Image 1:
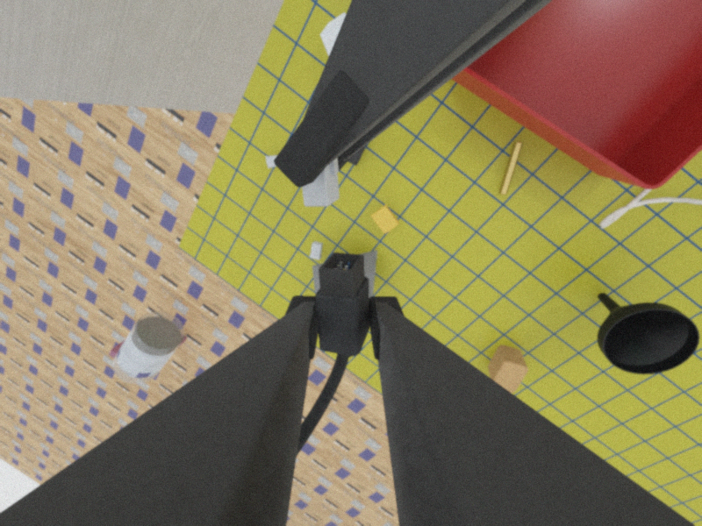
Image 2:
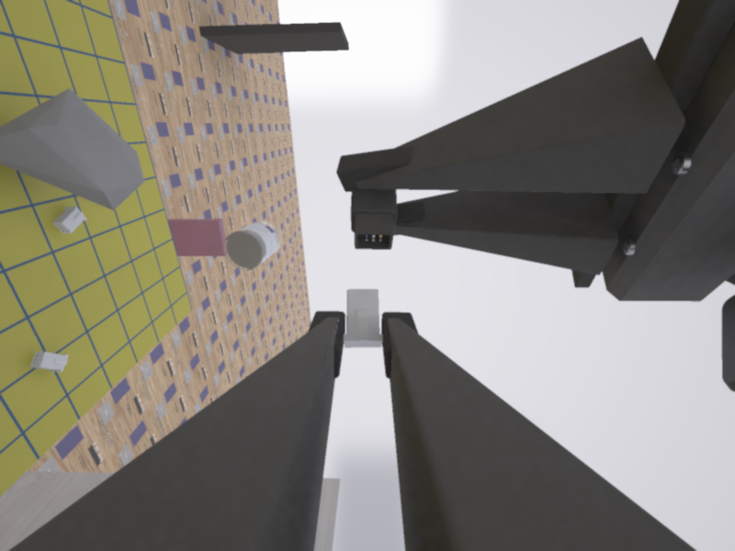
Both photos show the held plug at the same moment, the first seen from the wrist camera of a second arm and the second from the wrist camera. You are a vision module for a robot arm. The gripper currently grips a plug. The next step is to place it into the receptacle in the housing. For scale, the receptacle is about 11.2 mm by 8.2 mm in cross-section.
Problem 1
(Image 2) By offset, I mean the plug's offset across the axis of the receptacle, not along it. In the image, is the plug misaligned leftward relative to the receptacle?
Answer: Yes

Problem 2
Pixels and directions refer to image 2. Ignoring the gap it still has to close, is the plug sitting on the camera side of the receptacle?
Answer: No

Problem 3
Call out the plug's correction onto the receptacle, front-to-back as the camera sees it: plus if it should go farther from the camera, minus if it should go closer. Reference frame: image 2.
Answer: -6.6 mm
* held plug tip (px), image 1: [322, 202]
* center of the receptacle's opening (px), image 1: [342, 261]
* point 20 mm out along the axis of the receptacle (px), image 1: [339, 194]
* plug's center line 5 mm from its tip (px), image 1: [320, 185]
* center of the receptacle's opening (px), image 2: [373, 241]
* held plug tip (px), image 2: [362, 293]
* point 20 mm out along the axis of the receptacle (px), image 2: [373, 292]
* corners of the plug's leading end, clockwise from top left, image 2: [346, 288], [378, 288], [377, 297], [347, 297]
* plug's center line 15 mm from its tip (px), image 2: [363, 335]
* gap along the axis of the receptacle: 16.9 mm
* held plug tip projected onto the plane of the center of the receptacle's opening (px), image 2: [363, 252]
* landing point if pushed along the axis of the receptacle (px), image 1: [325, 255]

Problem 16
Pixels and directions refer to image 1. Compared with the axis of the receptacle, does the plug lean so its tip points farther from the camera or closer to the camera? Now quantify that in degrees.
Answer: farther, 1°
